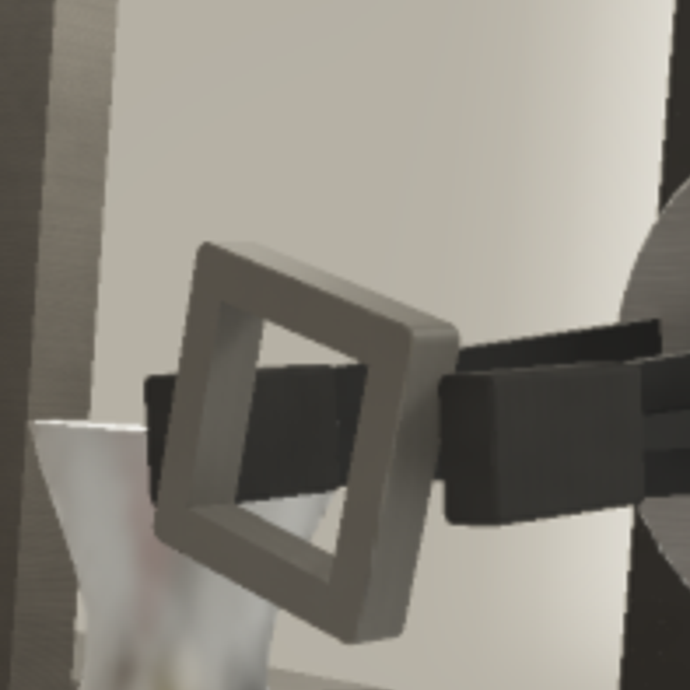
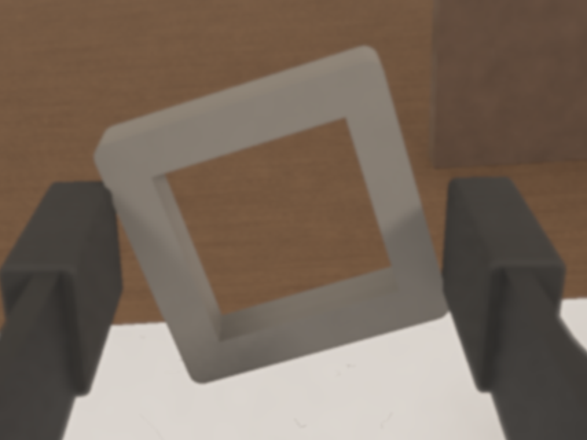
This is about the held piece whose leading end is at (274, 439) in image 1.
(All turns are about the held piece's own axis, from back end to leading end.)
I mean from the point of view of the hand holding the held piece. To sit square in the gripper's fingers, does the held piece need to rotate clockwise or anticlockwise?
clockwise

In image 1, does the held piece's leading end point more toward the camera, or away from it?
toward
